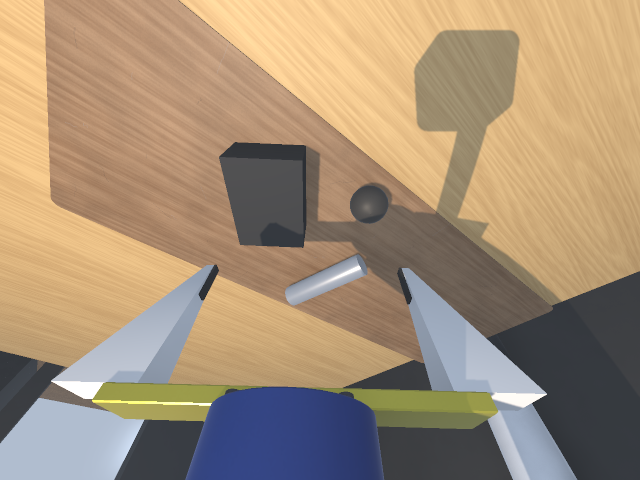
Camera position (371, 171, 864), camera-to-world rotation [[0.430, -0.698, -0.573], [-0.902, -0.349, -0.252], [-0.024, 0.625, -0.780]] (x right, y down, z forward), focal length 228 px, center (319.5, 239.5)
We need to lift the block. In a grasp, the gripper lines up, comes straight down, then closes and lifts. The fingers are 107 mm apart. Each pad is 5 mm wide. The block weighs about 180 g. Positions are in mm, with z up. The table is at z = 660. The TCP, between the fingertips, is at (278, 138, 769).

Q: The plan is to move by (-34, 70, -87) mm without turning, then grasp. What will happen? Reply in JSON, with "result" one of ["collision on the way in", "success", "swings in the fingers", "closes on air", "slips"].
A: {"result": "collision on the way in"}

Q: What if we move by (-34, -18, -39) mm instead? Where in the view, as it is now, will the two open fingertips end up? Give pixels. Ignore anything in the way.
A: (250, 266) and (378, 268)

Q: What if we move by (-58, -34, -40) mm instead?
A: (261, 287) and (378, 289)

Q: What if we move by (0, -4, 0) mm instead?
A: (225, 269) and (403, 272)

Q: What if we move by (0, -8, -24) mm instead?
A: (243, 246) and (399, 248)
